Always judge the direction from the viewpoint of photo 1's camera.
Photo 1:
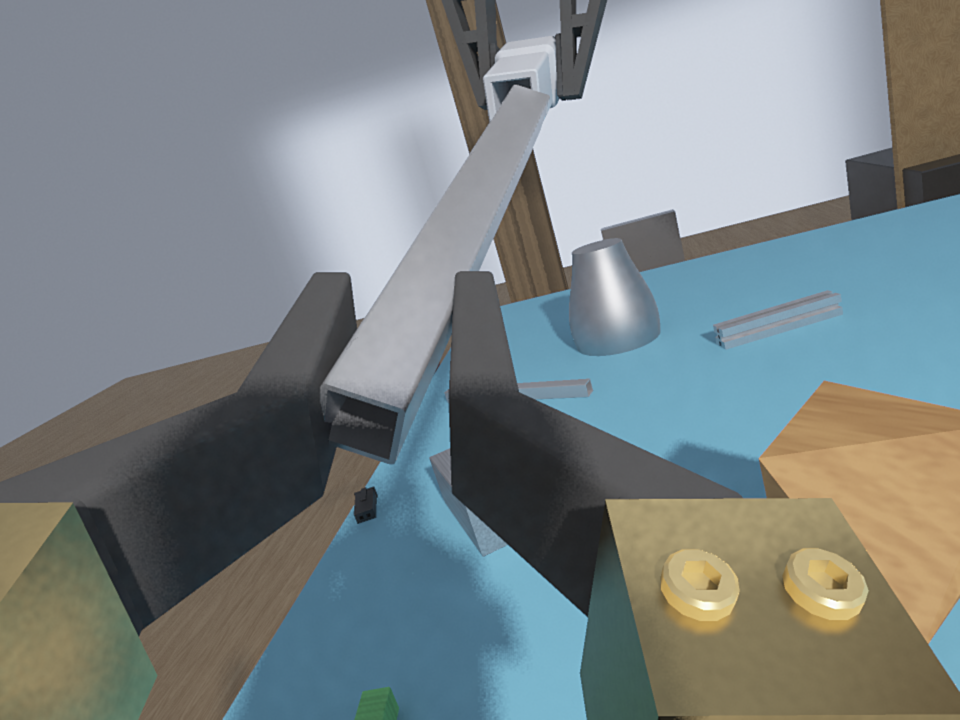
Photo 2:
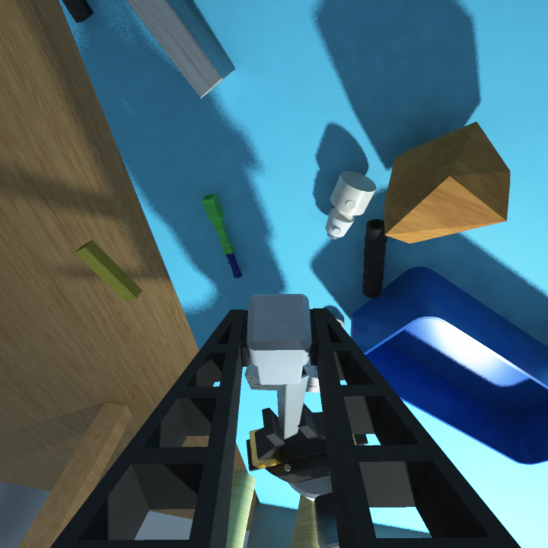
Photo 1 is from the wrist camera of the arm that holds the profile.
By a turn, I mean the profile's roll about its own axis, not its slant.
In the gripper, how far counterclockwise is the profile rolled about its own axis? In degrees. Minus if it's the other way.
-12.7
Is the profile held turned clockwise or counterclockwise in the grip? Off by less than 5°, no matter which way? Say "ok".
clockwise
